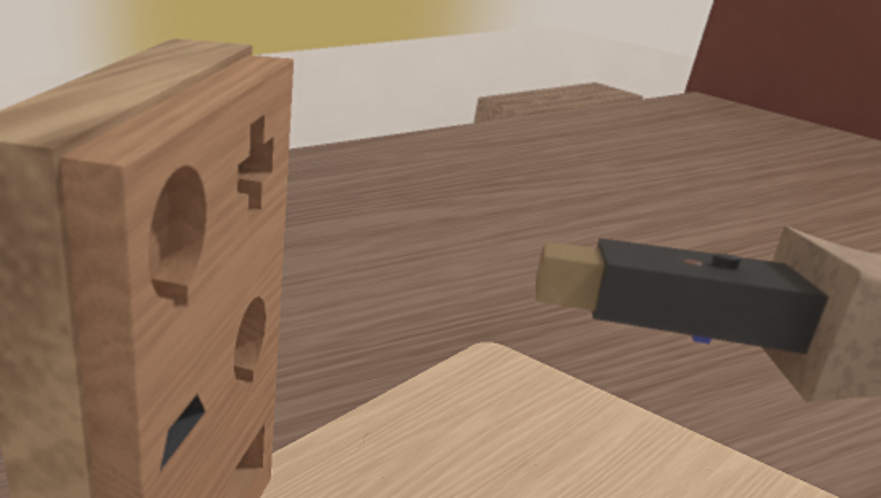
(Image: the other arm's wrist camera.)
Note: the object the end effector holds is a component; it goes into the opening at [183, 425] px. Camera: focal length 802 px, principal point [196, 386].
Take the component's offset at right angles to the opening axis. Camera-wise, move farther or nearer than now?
Farther
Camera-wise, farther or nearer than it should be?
Nearer
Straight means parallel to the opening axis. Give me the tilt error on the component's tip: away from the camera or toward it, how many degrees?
Toward the camera, 2°
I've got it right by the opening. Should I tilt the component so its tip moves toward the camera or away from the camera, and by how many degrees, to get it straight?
Tip away from the camera, 2°
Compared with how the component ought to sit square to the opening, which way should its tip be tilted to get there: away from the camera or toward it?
Away from the camera
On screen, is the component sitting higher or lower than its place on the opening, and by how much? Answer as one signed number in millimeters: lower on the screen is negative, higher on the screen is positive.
+38.2 mm
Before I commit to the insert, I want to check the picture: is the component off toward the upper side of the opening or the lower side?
It's off toward the upper side in the picture.
